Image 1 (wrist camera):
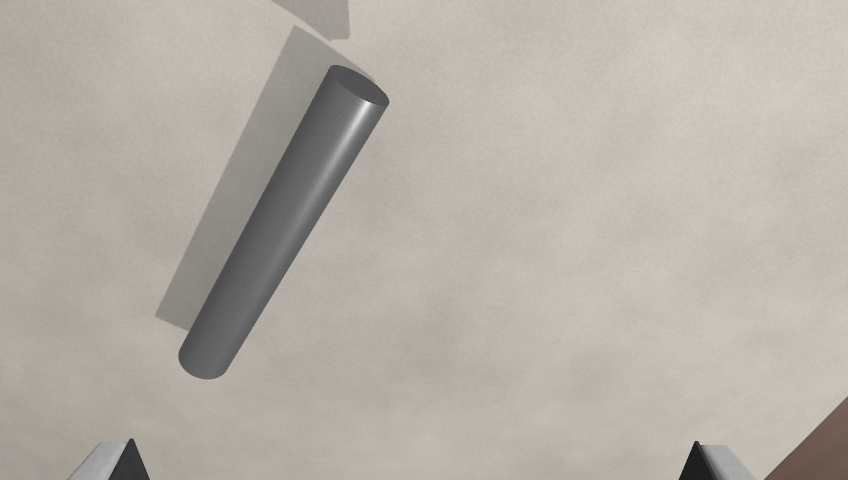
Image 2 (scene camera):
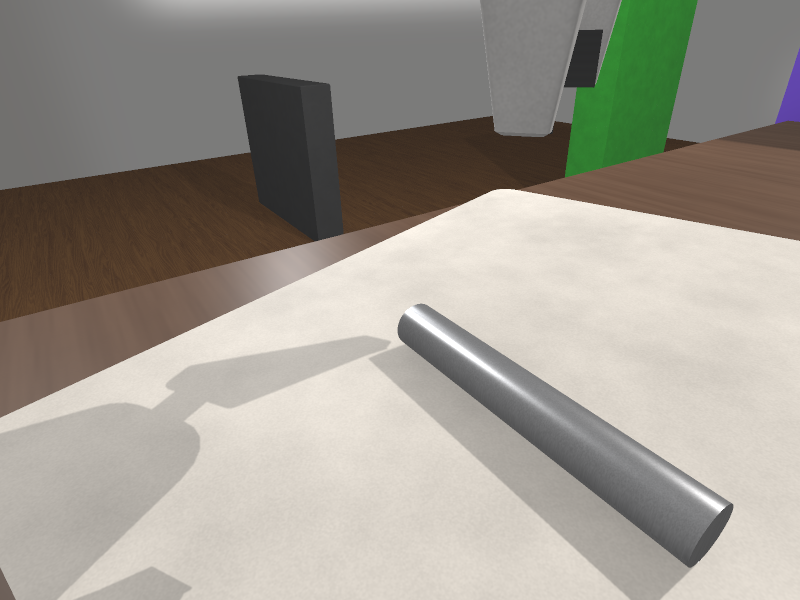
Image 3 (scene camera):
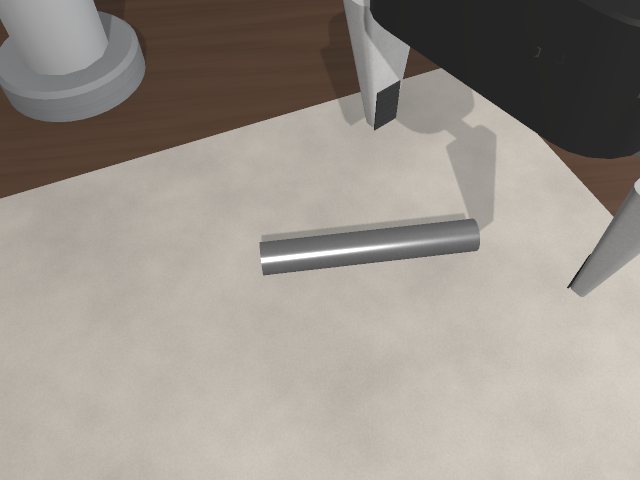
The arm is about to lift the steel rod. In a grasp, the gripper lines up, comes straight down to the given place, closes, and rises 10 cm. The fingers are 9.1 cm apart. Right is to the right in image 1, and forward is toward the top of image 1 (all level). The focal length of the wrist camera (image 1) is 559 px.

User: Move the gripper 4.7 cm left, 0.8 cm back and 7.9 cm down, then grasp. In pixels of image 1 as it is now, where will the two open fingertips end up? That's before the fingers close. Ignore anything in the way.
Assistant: (104, 244) and (414, 246)

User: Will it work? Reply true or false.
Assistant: true

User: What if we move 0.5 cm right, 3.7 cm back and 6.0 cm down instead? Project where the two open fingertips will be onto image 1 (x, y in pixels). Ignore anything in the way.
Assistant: (277, 363) and (588, 365)

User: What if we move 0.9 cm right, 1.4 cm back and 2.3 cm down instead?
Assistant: (246, 411) and (667, 413)
